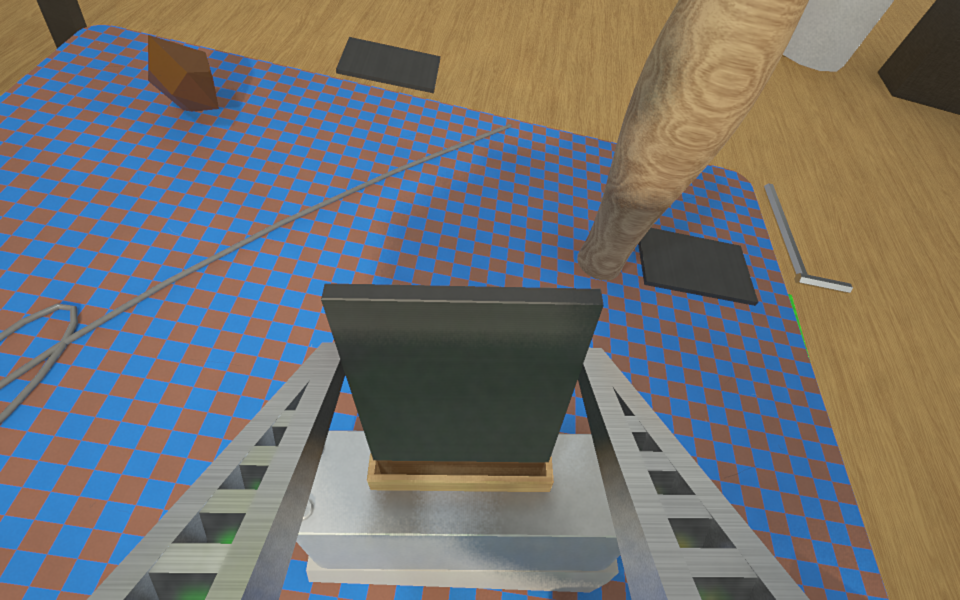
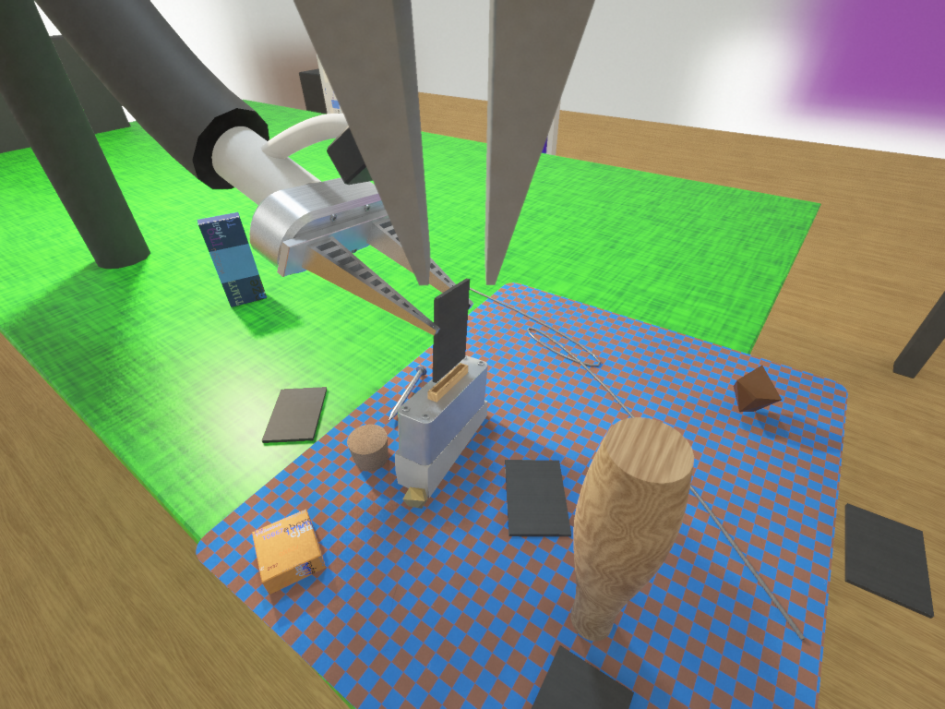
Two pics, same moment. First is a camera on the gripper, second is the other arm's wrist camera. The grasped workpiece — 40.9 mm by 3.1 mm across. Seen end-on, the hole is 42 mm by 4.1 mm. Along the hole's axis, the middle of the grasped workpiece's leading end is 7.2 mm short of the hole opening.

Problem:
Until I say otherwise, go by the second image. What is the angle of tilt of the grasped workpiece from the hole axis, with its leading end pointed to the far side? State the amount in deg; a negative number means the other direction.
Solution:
0

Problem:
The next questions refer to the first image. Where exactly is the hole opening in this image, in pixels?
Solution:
(460, 467)

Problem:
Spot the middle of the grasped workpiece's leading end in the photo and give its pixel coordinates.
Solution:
(461, 455)

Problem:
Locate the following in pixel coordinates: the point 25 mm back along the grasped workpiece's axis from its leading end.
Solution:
(462, 407)

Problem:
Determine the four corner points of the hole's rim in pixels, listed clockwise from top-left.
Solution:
(376, 458), (545, 460), (546, 476), (374, 474)

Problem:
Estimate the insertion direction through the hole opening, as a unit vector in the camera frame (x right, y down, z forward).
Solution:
[-0.03, 0.61, 0.79]

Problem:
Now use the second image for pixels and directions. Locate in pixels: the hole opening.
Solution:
(449, 377)

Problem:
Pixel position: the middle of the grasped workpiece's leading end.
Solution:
(449, 369)

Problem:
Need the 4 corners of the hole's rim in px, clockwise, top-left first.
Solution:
(431, 390), (460, 363), (465, 365), (436, 392)

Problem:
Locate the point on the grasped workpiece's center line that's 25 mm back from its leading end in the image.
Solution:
(450, 338)

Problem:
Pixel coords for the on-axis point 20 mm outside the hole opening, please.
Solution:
(450, 353)

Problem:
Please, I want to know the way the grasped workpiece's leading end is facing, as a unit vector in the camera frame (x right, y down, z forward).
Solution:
[-0.05, 0.86, 0.51]

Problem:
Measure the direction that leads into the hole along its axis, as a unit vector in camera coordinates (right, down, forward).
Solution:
[-0.05, 0.86, 0.52]

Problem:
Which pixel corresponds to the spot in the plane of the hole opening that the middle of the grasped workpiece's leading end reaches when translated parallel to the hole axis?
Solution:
(449, 377)

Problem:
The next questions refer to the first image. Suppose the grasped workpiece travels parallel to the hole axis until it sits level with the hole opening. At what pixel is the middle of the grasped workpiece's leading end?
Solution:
(461, 466)
